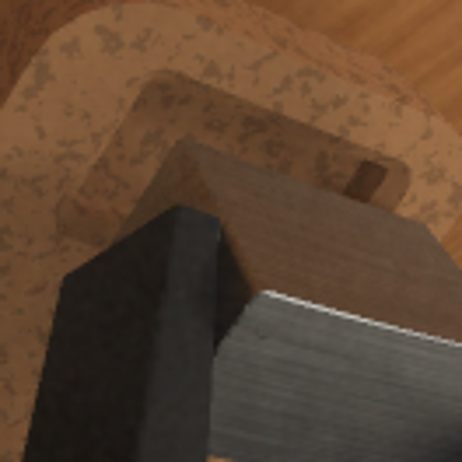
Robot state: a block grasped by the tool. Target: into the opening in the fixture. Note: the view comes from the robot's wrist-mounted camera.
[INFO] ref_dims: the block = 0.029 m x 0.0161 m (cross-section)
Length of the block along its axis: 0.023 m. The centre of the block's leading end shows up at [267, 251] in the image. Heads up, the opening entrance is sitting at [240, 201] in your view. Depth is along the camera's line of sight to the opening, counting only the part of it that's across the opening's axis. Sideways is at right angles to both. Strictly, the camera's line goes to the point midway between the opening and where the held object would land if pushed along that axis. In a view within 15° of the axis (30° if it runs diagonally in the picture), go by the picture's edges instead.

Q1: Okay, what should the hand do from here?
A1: It's lined up and straight, so guide it straight in.
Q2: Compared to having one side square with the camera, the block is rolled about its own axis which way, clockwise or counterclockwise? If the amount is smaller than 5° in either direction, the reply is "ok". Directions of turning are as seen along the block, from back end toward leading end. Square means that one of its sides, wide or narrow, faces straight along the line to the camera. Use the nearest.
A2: counterclockwise
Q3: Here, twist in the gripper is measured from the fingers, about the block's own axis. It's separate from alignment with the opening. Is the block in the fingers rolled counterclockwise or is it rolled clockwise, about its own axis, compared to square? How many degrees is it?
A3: 0°
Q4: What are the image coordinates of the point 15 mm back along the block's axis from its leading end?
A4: [322, 347]
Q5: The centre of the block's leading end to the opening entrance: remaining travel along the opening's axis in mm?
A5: 9.1 mm
